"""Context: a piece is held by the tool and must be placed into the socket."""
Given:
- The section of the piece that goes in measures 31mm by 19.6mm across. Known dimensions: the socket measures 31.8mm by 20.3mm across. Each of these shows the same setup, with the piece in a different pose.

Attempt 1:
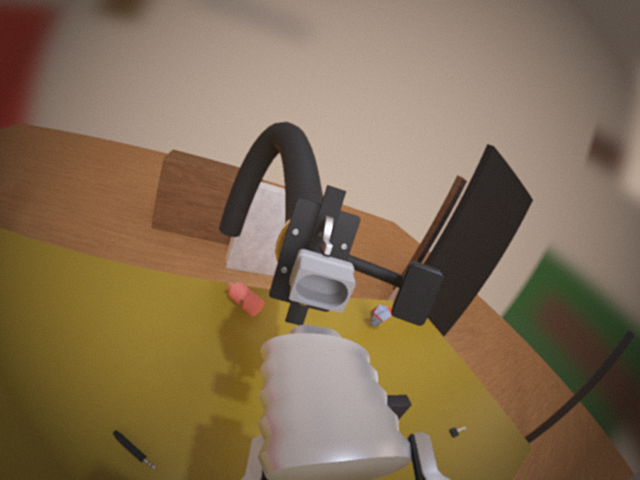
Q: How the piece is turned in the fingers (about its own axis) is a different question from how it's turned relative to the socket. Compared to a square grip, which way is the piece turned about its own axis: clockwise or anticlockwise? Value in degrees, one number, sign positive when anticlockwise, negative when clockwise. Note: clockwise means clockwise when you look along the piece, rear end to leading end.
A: -19

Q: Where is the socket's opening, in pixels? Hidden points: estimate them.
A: (322, 291)

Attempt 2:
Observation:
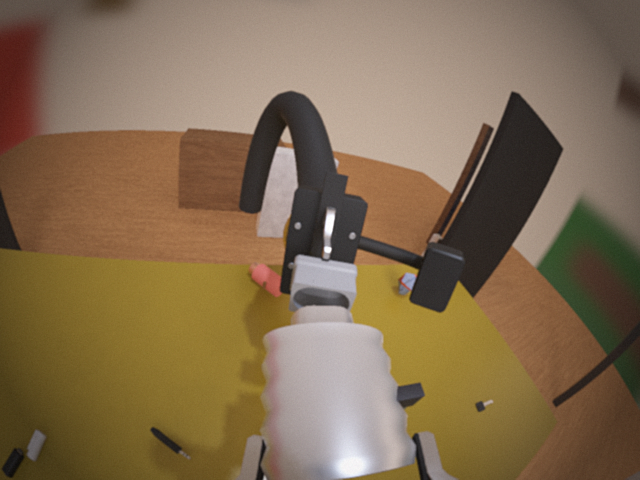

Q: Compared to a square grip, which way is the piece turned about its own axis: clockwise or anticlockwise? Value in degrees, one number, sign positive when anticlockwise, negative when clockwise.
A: -10

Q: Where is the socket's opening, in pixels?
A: (321, 302)

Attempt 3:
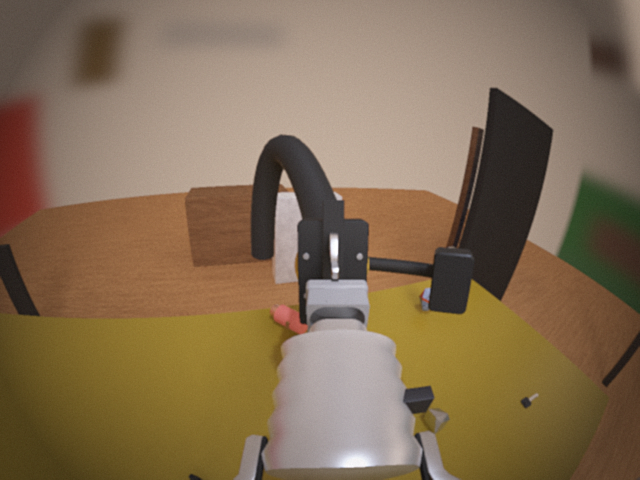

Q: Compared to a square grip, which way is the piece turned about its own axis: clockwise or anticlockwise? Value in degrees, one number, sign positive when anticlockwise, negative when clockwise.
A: 0

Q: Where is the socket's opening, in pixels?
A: (337, 320)

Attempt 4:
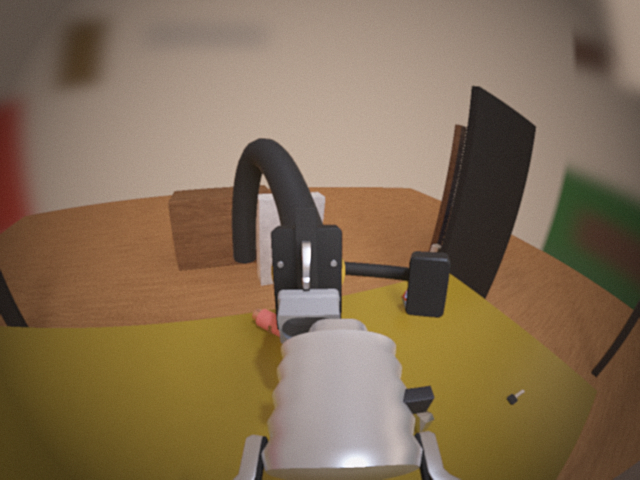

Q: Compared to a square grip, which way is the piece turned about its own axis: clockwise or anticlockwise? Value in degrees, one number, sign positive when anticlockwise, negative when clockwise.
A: 0

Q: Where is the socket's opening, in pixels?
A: (309, 330)

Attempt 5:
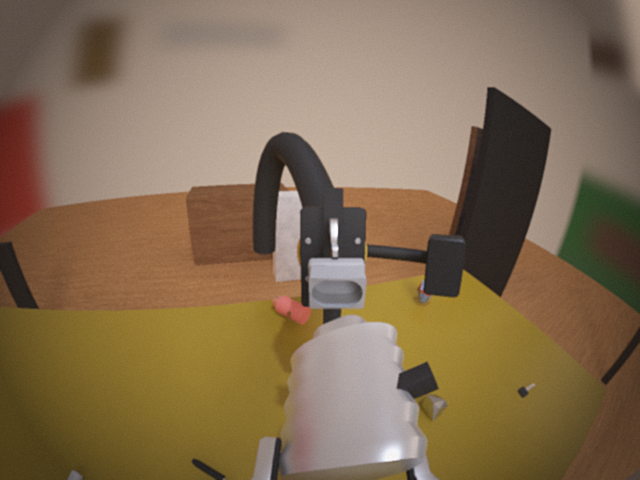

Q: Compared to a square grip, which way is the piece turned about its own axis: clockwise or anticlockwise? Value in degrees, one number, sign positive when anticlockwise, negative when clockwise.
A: 30

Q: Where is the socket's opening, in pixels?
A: (337, 294)

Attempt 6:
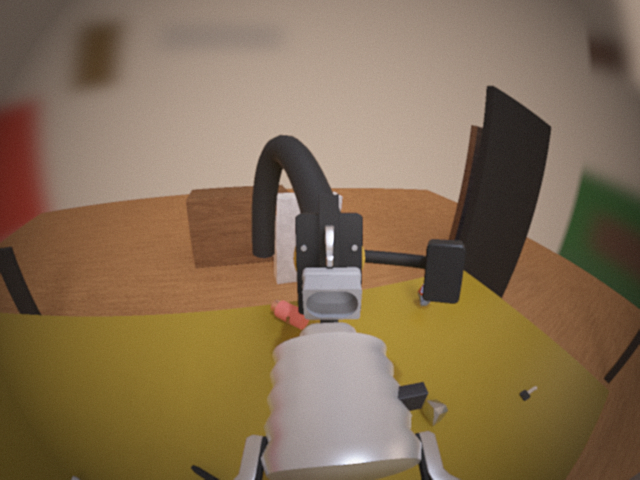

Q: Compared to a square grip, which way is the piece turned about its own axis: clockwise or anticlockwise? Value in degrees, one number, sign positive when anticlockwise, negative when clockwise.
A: 0

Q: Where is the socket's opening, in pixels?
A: (332, 305)

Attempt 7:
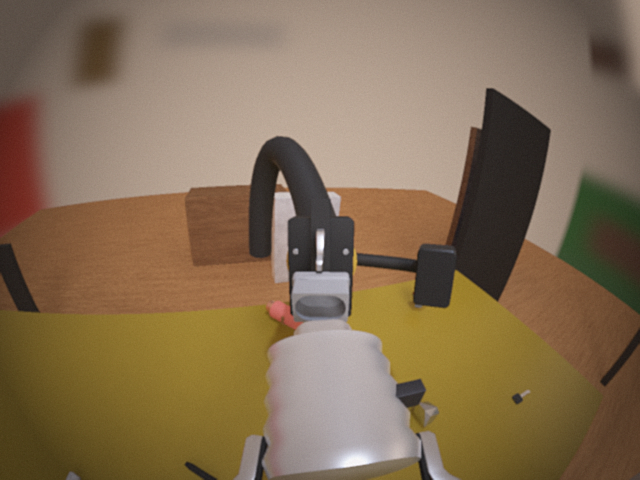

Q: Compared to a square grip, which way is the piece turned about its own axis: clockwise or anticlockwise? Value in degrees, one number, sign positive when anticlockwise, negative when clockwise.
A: 0

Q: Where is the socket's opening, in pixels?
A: (320, 308)

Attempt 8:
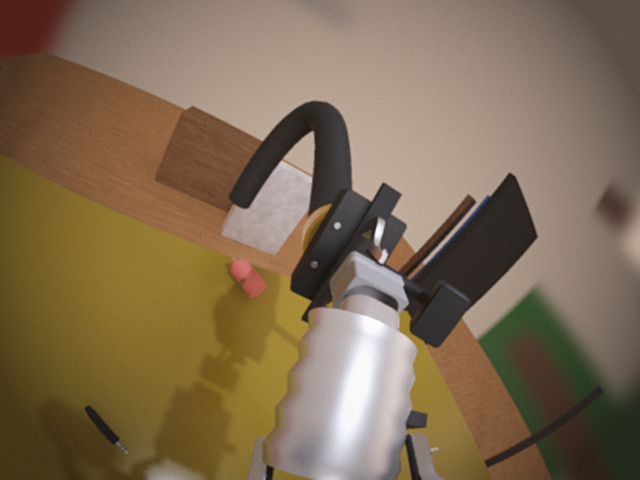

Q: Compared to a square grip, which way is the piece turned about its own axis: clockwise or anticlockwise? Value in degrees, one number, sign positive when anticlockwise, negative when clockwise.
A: -29

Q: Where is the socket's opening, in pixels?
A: (371, 305)
